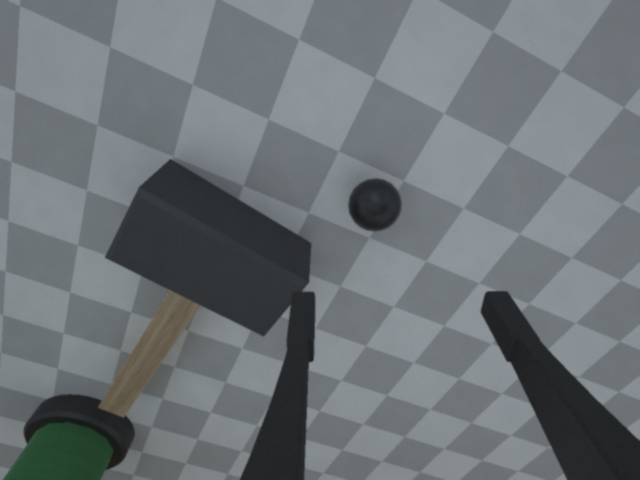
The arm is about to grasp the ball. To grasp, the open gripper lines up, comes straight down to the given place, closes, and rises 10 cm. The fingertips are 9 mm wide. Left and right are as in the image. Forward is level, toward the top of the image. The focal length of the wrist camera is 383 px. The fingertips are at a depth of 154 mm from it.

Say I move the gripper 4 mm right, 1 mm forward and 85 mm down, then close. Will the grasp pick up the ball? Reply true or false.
true
